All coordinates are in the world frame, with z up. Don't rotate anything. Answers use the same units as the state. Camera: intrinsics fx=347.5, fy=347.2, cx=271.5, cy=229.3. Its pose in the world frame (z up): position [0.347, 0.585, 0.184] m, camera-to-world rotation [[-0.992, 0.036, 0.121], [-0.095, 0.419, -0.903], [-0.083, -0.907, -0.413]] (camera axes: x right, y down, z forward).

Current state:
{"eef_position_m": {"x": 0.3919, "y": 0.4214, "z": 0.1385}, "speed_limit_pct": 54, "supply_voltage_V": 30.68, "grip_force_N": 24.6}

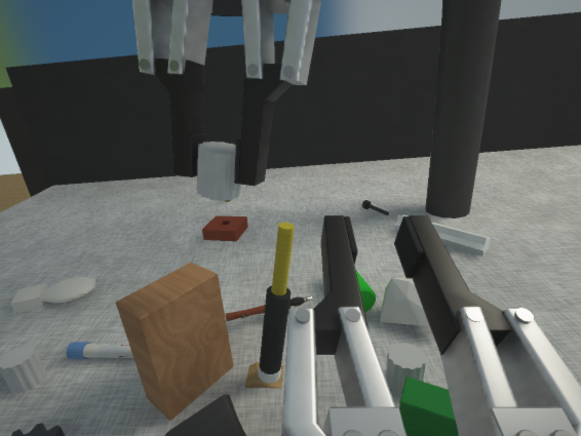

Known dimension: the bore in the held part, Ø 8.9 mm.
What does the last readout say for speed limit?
54%
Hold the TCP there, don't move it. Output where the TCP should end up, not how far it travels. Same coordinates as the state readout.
{"x": 0.3919, "y": 0.4214, "z": 0.1385}
